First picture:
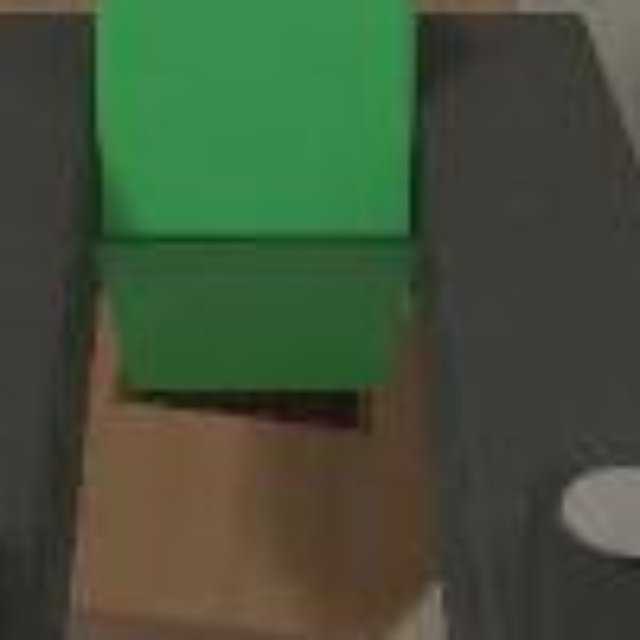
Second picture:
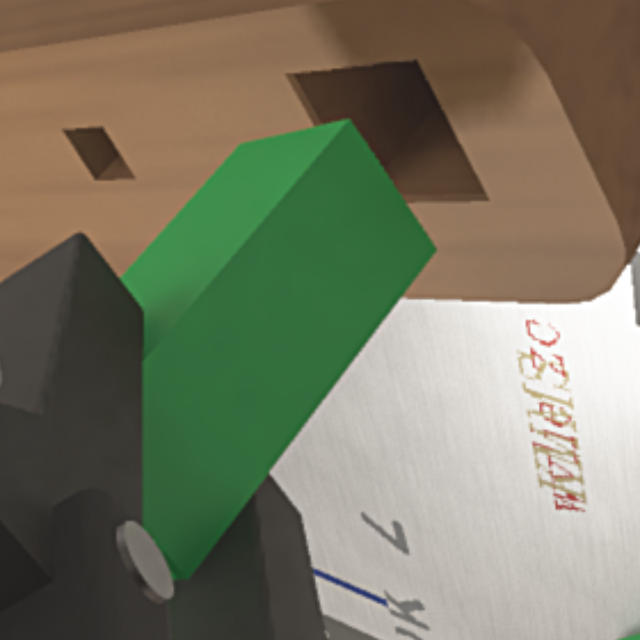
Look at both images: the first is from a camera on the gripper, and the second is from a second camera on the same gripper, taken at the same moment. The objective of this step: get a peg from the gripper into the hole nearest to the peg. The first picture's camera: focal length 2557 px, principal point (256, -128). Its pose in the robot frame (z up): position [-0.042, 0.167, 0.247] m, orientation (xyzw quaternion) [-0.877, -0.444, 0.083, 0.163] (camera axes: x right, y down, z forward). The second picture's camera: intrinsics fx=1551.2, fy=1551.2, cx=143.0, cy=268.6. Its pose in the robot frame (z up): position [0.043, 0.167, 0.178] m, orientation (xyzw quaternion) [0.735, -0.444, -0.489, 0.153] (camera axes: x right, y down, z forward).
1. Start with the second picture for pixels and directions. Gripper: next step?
Roll the peg 7° clockwise, as seen from its back end. Then push it straight in.
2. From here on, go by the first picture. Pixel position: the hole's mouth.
(256, 295)
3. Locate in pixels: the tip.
(255, 267)
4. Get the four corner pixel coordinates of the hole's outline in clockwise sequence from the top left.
(153, 166), (387, 193), (362, 430), (121, 400)
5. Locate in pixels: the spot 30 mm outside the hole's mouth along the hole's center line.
(256, 174)
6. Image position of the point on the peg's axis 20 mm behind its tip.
(255, 184)
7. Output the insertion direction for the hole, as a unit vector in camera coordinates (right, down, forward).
[0.00, 0.36, 0.93]
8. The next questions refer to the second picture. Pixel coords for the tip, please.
(338, 192)
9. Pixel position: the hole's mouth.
(385, 135)
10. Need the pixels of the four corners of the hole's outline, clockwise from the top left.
(290, 76), (414, 63), (484, 197), (359, 200)
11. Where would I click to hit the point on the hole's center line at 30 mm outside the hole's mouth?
(197, 363)
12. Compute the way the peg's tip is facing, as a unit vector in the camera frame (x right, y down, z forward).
[0.58, -0.66, 0.47]
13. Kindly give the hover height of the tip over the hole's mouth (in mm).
8.0 mm
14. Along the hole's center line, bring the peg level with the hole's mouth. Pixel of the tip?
(385, 135)
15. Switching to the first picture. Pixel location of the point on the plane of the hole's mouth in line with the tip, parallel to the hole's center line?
(255, 295)
